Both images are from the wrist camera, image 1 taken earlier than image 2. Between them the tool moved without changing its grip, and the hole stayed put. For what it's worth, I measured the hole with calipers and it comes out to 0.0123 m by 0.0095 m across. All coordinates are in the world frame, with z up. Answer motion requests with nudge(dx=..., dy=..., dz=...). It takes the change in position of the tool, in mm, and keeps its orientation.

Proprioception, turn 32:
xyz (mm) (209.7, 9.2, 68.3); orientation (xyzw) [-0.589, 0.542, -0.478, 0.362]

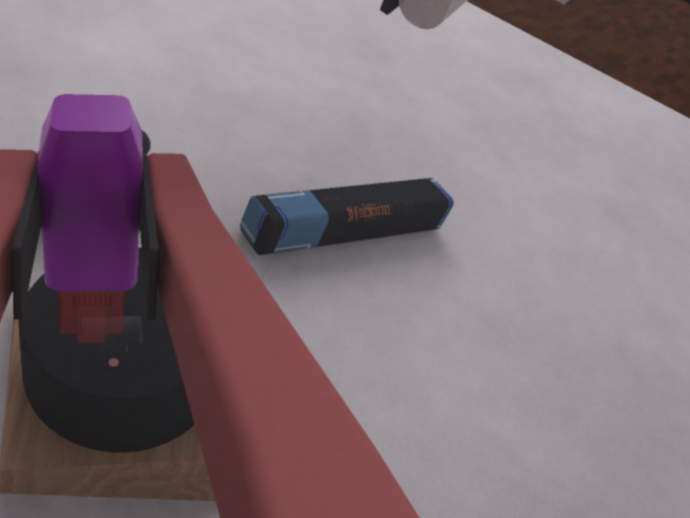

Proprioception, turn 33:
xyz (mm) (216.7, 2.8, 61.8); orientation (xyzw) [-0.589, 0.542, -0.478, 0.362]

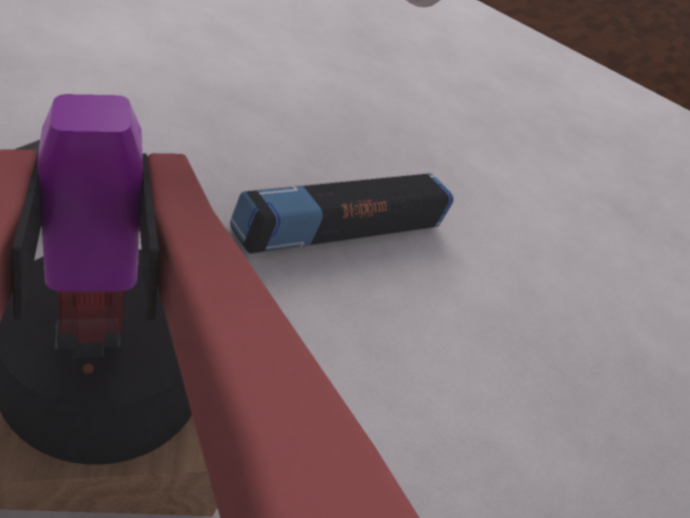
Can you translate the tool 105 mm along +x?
nudge(dx=105.0, dy=0.0, dz=0.0)
